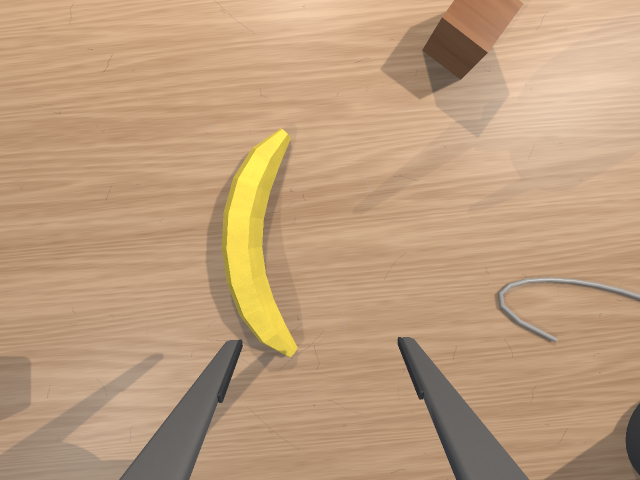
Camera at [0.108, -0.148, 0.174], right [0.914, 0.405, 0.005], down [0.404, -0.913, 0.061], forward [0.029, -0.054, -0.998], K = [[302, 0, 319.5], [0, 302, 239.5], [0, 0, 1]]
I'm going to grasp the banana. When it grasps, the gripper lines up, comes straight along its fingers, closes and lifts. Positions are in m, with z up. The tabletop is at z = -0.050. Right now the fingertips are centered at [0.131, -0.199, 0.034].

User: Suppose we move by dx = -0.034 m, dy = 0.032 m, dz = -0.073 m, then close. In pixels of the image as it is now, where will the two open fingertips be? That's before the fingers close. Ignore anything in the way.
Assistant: [242, 242] and [345, 240]

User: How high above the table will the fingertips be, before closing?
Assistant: 0.011 m

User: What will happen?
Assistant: A finger hits the banana on the way in.
